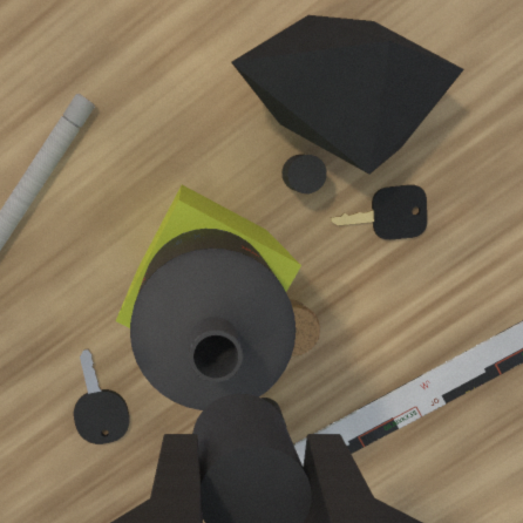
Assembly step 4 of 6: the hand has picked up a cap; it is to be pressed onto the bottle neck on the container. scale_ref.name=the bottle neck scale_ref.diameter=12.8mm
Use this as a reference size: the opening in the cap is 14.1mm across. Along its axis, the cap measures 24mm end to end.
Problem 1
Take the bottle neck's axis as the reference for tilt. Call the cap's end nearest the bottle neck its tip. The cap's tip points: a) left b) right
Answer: a

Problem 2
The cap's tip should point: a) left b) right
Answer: b

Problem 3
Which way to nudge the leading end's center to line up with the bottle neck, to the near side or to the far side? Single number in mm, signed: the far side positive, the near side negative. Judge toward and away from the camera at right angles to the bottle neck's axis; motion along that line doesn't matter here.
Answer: -4.2

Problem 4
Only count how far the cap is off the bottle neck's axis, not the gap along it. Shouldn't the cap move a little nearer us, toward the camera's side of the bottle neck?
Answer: Yes

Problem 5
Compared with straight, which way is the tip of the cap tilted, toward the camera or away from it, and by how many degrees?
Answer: Toward the camera, 2°

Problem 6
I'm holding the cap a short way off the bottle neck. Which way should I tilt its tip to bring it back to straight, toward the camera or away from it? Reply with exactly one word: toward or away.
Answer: away
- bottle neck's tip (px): (215, 356)
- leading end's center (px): (239, 437)
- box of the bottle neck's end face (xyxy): [188, 330, 242, 382]
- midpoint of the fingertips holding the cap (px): (249, 473)
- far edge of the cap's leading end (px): (245, 480)
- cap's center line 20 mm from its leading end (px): (252, 487)
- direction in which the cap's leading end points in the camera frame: [0.00, -0.24, 0.97]
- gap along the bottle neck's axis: 41.6 mm
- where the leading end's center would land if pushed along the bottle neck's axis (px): (227, 372)
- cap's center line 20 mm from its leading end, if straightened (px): (247, 484)
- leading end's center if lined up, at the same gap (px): (224, 417)
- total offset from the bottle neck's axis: 4.7 mm
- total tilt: 2 degrees
